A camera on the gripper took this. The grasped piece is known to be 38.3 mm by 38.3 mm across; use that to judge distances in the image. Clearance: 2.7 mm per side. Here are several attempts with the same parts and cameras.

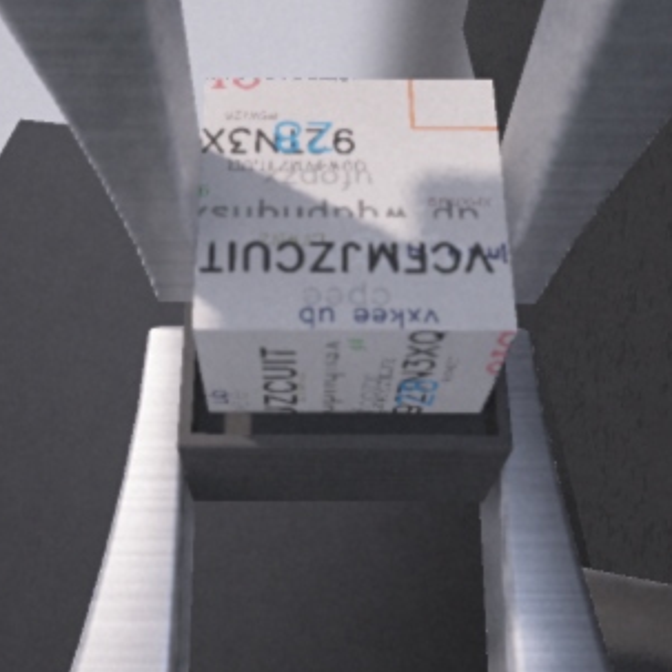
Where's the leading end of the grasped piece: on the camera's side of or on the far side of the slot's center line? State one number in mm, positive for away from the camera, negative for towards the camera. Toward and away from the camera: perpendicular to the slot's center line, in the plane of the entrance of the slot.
0.0

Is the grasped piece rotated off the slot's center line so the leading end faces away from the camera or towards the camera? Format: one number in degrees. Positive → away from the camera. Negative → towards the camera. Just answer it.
0

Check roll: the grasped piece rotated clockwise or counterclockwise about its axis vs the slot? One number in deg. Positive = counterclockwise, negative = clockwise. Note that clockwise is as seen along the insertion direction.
0

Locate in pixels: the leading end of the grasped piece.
[343, 294]

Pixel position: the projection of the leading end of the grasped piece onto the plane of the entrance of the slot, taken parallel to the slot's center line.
[342, 301]

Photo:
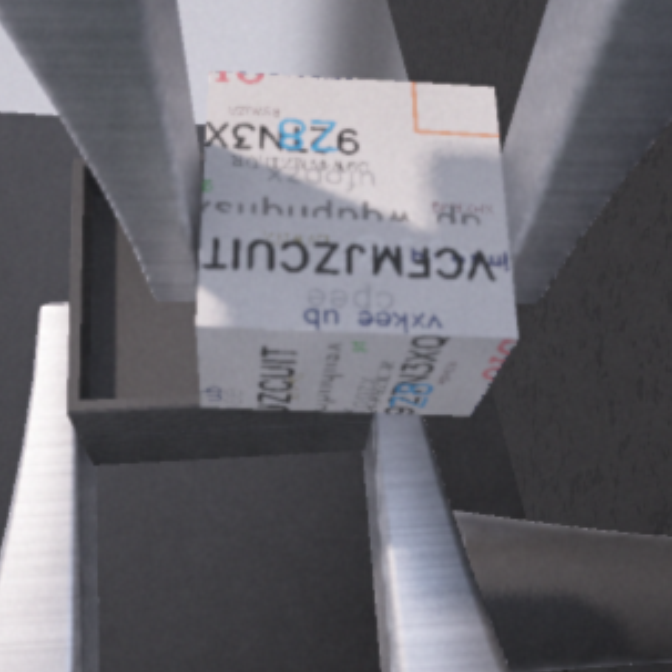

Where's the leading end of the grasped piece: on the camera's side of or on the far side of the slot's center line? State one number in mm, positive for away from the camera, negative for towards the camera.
-10.2

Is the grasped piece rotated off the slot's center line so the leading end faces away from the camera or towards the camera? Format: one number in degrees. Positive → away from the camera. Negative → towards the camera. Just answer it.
0

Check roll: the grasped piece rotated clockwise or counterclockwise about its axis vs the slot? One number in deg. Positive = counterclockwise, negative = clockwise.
-4

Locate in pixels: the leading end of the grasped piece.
[335, 293]

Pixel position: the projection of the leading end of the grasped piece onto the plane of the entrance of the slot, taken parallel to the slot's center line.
[332, 326]

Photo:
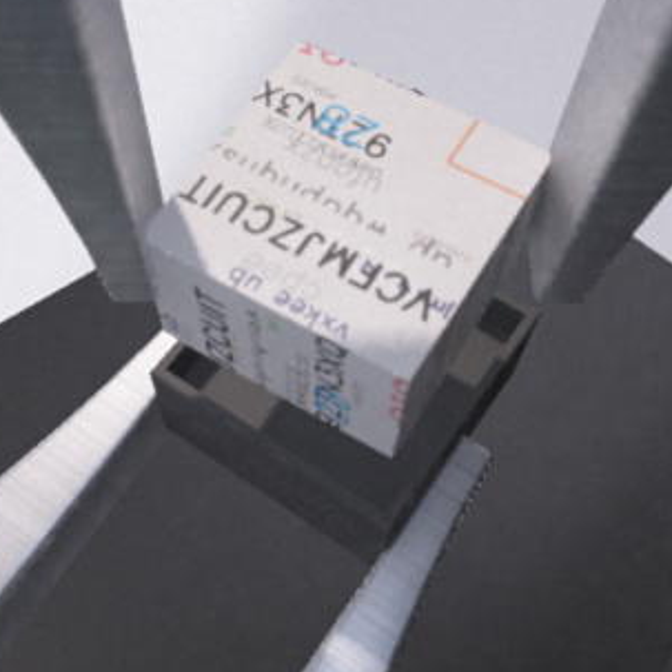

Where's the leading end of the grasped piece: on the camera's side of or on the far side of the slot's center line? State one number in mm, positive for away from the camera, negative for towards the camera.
-2.5

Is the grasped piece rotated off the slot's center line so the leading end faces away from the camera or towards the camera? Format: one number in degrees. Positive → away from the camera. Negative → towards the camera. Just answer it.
-1

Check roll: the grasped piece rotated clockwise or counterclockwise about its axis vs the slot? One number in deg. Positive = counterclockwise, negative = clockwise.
4

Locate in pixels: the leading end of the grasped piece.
[344, 295]

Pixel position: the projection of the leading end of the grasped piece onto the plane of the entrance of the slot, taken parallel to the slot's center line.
[338, 353]

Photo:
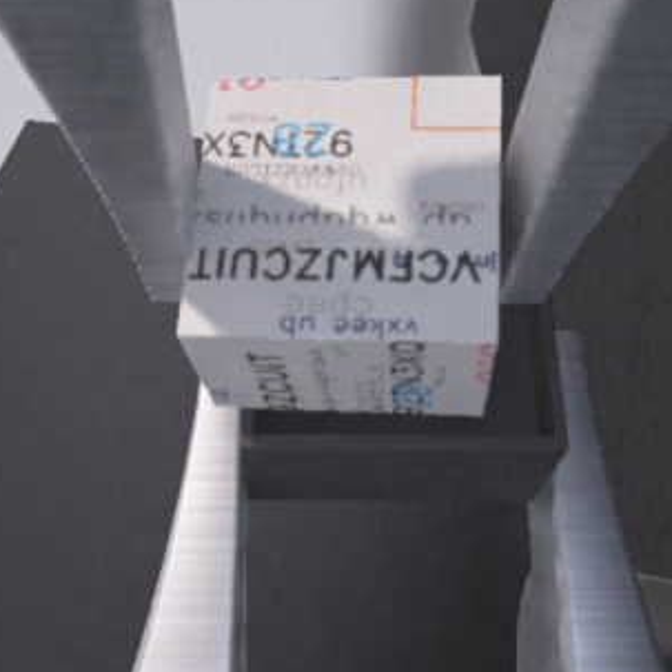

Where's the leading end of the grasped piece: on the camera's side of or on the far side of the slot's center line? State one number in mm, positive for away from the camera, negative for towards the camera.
-1.6

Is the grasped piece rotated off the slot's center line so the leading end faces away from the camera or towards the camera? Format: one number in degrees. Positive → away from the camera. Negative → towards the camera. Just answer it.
4

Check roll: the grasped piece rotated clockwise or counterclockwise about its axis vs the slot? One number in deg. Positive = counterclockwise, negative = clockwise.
-5

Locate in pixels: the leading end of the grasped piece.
[355, 291]

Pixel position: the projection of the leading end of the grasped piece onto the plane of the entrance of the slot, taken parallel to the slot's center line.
[353, 307]
